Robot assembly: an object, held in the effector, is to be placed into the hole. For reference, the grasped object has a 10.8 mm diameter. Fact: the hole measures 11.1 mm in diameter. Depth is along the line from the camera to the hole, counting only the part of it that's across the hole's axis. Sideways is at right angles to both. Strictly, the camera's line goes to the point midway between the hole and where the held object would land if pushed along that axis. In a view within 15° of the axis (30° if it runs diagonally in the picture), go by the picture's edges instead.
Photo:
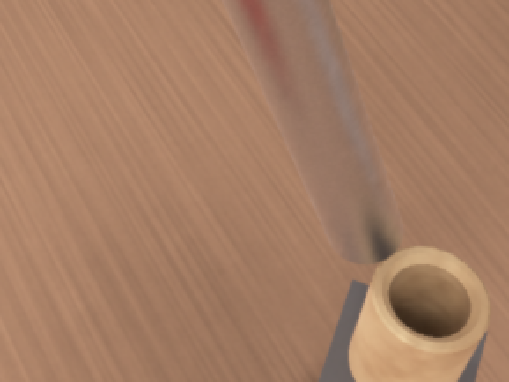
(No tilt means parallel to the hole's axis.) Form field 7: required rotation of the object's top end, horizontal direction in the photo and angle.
Right, 14.5°

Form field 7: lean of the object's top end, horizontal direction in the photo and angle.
Left, 14.5°

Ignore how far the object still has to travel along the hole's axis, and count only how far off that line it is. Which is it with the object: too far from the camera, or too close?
Too far from the camera, 4 mm.

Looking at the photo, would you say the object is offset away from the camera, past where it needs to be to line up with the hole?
Yes

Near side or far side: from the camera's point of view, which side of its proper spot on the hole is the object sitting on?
Far side

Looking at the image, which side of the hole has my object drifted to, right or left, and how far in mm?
Left, 11 mm

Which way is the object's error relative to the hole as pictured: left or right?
Left

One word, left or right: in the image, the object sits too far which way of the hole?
left
